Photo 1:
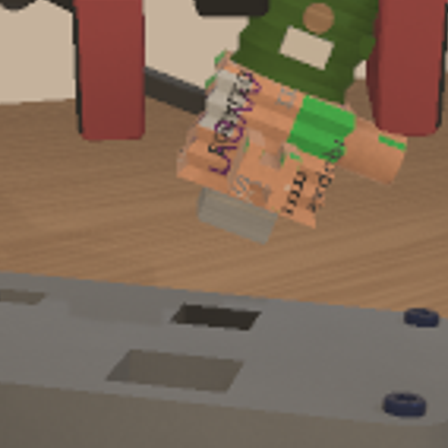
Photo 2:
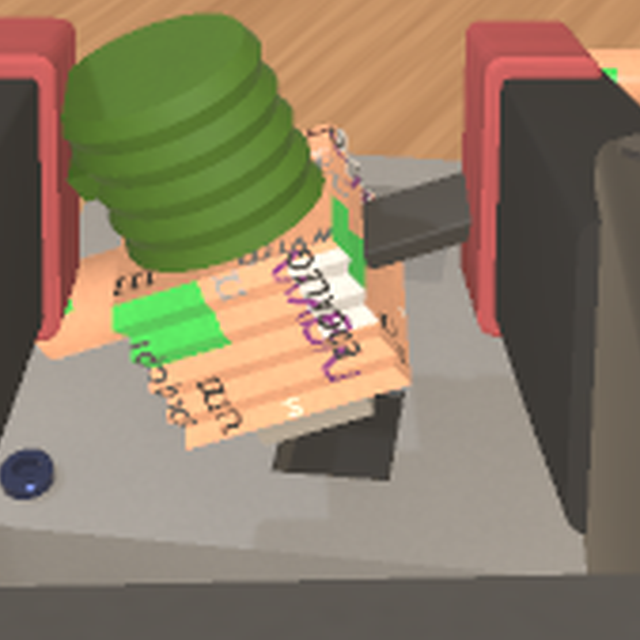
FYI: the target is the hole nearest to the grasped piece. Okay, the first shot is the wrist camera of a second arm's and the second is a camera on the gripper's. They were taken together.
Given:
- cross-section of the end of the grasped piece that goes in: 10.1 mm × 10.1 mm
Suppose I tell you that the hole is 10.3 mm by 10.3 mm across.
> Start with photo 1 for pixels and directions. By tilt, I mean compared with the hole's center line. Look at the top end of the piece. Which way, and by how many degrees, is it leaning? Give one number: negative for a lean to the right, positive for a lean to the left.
-17.5°

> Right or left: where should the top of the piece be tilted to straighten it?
left

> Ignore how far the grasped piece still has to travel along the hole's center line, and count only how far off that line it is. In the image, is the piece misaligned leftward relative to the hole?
No

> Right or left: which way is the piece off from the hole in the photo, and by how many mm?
Right, 1.1 mm

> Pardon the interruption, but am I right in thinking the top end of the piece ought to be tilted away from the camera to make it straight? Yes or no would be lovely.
Yes

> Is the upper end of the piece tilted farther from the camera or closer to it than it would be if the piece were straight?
closer

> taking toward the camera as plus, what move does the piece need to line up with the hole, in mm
+5.5 mm

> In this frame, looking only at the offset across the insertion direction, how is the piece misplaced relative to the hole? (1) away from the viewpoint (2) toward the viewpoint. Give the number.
1
